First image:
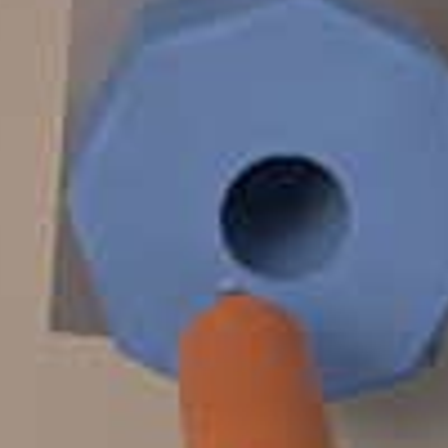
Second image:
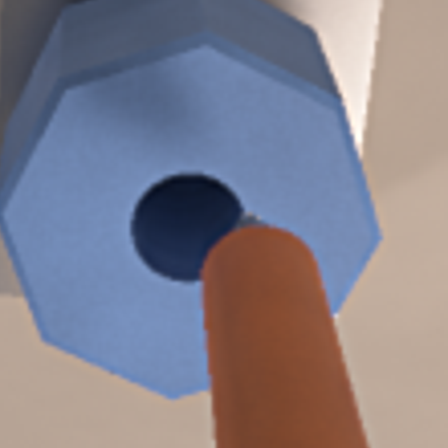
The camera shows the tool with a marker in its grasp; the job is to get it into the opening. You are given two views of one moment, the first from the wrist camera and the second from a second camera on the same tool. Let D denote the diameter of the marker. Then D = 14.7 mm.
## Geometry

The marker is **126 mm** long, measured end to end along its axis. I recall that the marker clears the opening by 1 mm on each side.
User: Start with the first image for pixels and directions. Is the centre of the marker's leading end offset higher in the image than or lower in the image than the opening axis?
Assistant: Lower
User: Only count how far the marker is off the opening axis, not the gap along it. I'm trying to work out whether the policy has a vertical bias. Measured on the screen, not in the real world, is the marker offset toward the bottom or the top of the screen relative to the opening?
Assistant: Bottom
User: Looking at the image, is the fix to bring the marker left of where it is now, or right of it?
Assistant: The fix is to bring it right.
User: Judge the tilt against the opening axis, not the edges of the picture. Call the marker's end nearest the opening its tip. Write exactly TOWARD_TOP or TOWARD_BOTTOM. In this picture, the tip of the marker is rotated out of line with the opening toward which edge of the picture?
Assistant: TOWARD_TOP
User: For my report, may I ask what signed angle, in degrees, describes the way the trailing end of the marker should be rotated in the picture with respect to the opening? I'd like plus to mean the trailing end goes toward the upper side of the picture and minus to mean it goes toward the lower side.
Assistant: +2.7°
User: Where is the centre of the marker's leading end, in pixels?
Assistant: (228, 286)
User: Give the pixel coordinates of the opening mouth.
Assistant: (284, 218)
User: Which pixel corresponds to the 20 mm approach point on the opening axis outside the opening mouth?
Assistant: (296, 256)
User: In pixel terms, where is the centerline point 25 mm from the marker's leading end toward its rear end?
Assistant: (241, 354)
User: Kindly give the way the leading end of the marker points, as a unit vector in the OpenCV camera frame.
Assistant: [-0.03, -0.40, 0.92]
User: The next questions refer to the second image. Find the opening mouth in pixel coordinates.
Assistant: (189, 228)
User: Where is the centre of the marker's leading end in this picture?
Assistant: (248, 216)
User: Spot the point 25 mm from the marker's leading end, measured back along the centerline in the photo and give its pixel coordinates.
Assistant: (259, 278)
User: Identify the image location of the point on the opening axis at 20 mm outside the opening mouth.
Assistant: (194, 281)
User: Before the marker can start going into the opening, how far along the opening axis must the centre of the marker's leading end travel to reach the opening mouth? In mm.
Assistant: 11 mm
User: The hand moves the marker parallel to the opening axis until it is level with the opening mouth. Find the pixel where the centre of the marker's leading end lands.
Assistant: (242, 188)
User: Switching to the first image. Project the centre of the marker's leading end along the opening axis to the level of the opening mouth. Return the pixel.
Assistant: (224, 263)
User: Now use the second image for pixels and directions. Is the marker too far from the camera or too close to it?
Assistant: Too close to the camera, by 5 mm.
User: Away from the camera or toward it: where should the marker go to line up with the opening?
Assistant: Away from it
